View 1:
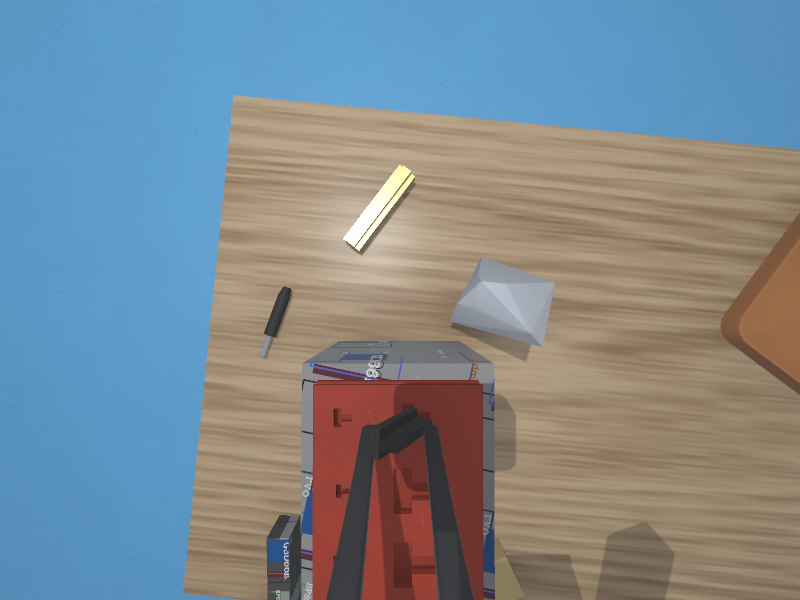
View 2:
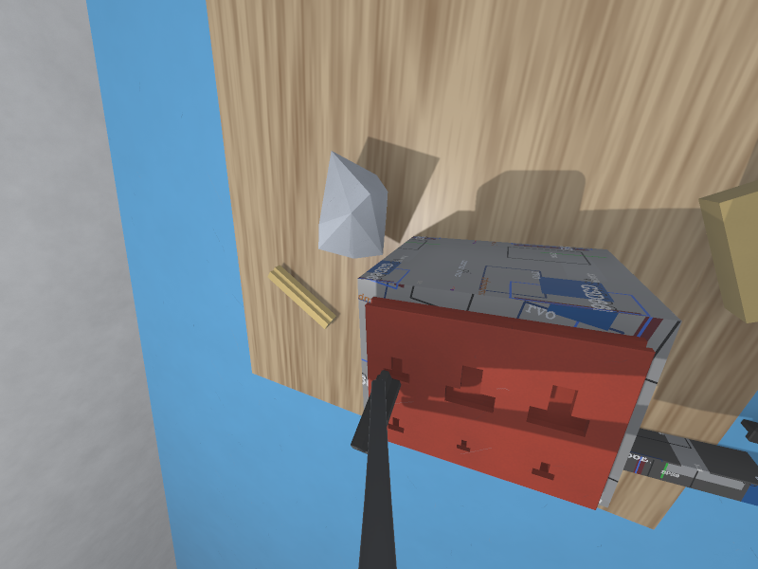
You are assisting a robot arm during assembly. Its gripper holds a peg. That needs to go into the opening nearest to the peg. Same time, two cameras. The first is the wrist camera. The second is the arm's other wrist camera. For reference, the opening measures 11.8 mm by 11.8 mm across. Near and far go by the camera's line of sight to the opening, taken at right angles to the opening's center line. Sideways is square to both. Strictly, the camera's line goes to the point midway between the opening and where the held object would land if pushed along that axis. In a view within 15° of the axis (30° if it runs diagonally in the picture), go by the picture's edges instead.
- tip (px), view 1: [421, 421]
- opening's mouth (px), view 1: [415, 418]
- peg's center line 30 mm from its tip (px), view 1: [383, 446]
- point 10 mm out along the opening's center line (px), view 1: [417, 426]
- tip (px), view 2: [388, 375]
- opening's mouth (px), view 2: [396, 369]
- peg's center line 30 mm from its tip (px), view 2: [361, 448]
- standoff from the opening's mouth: 7.1 mm
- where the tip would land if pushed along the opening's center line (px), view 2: [393, 365]
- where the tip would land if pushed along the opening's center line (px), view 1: [420, 415]

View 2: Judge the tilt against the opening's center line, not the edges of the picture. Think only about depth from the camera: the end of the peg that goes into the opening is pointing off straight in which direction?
Toward the camera

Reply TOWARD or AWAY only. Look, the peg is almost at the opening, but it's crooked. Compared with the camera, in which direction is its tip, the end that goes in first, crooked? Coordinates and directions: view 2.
TOWARD

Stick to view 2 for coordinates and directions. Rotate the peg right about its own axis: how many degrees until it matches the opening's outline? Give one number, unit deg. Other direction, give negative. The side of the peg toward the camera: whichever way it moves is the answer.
0

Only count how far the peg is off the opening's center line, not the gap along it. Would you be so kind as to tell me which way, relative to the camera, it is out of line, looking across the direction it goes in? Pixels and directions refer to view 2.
Toward the camera

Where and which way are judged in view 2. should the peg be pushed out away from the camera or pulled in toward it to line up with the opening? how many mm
pushed out away from the camera, 1.4 mm

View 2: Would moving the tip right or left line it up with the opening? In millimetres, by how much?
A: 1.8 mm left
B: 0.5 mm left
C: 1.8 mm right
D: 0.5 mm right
C

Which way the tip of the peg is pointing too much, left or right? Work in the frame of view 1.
It points too much to the right.

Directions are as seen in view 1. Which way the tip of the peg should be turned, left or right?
It should be turned to the left.
